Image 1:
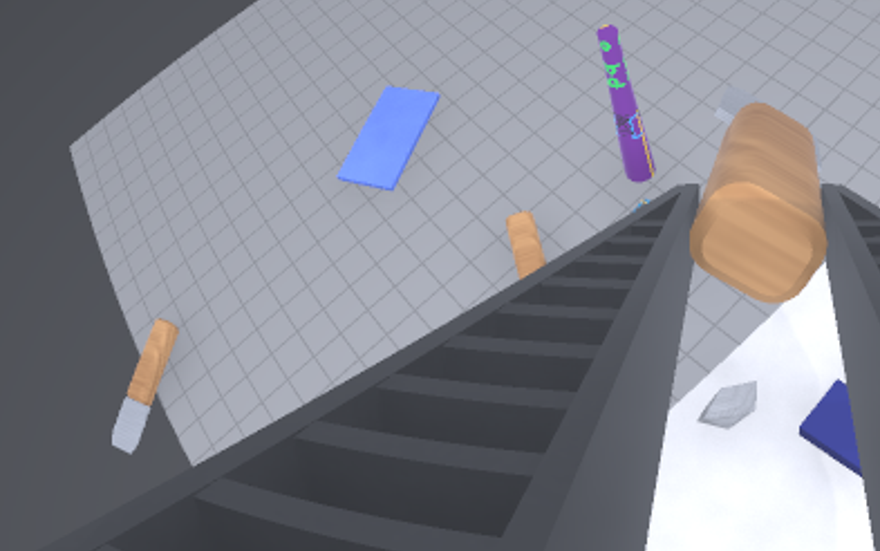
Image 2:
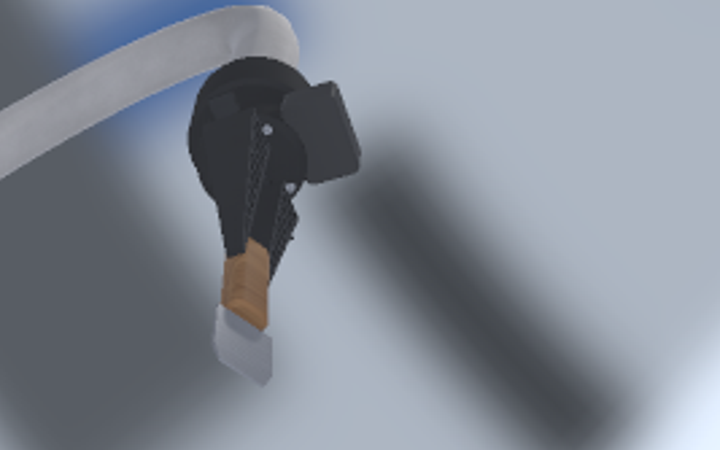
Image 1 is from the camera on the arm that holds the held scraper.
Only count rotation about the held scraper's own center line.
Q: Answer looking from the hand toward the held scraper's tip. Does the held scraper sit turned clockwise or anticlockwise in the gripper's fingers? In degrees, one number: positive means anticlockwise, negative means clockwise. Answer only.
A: -31
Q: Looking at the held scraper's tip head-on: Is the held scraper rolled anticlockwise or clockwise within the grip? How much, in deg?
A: 31° anticlockwise
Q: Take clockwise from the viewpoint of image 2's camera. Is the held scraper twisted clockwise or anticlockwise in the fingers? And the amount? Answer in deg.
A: 31° anticlockwise
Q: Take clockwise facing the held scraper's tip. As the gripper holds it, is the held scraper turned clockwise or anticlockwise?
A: anticlockwise
